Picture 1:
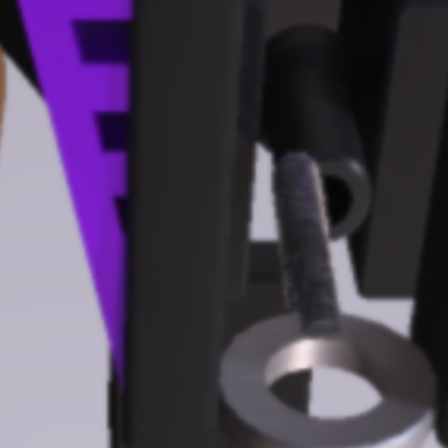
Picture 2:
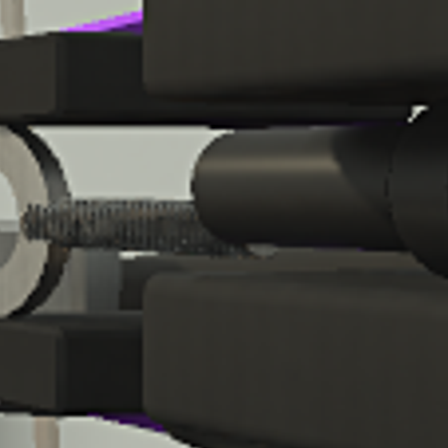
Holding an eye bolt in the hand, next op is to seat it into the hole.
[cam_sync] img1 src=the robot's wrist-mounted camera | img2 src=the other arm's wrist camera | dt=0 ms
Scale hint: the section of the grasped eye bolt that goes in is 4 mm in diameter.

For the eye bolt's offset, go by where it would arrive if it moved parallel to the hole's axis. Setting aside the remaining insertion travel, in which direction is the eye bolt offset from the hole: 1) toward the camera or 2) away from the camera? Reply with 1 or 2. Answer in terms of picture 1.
1
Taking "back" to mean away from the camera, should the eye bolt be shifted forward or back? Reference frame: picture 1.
back
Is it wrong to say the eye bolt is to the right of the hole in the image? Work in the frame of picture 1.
Yes
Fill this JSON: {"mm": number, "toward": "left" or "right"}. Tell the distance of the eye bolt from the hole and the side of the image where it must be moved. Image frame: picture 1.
{"mm": 2.1, "toward": "right"}
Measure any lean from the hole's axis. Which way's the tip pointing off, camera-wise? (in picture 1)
Toward the camera.
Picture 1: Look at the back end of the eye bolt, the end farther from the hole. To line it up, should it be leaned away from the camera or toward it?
Toward it
